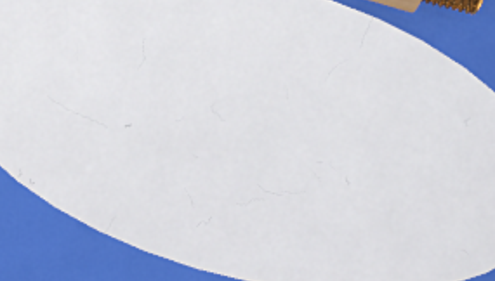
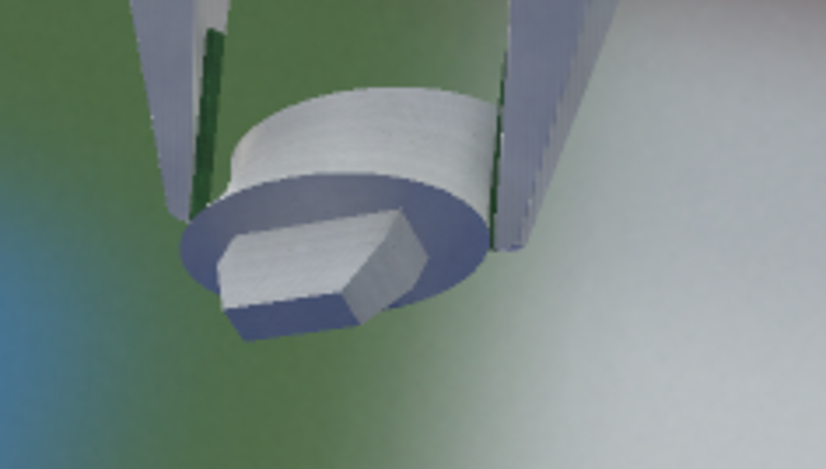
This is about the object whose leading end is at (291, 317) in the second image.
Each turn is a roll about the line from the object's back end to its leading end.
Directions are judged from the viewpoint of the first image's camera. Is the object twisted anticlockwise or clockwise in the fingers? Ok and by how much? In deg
Clockwise, 16°
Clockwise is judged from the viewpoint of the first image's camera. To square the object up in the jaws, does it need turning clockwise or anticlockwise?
Anticlockwise
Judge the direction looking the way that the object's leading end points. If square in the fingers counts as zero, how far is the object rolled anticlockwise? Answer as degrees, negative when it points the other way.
-16
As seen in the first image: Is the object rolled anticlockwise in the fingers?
No
